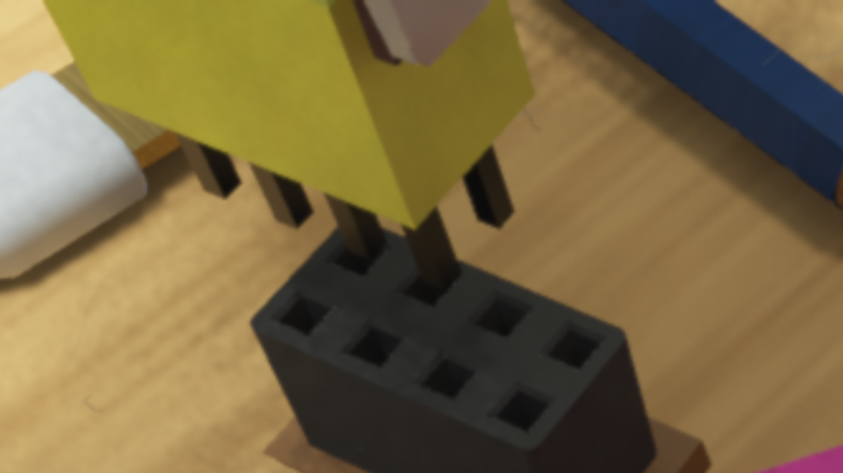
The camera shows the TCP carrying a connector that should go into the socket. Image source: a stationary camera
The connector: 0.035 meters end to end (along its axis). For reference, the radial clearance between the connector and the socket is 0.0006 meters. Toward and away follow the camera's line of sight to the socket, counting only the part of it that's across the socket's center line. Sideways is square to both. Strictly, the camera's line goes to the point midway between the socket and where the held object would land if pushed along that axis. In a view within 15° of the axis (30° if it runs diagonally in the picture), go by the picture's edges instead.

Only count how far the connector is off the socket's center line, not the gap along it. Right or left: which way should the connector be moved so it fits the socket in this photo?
right
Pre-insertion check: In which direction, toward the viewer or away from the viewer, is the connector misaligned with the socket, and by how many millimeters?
Away from the viewer, 9.2 mm
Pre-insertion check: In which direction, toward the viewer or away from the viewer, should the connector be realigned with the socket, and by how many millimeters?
Toward the viewer, 9.2 mm
